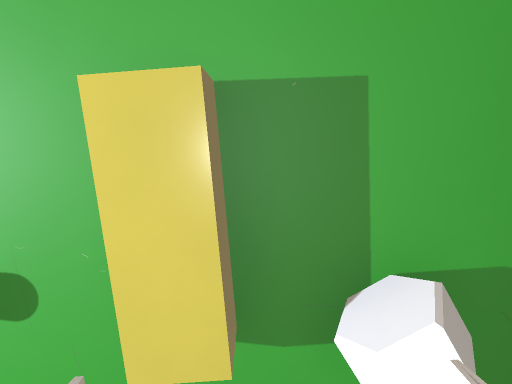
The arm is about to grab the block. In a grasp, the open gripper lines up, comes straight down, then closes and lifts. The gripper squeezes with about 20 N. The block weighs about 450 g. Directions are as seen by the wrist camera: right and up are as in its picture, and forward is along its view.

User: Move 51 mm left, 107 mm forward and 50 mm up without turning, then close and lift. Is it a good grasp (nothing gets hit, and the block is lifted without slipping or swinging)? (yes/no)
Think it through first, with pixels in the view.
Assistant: Open fingertips: [90, 200] and [263, 192]
Their height above the table: 17 mm
Way in: clear.
The fingers overlap it by 33 mm from their tips.
Width at the pads: 58 mm
Once gripped, the pads press on it head-on.
Weight: about 450 g
Center of mass: [172, 226], 17 mm horizontally from the middle of where it's gripped
The pads can hold that.
Answer: yes

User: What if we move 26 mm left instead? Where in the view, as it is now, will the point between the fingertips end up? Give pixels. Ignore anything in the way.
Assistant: [175, 375]

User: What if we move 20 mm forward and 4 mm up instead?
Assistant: [264, 332]

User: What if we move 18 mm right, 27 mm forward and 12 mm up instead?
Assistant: [312, 304]
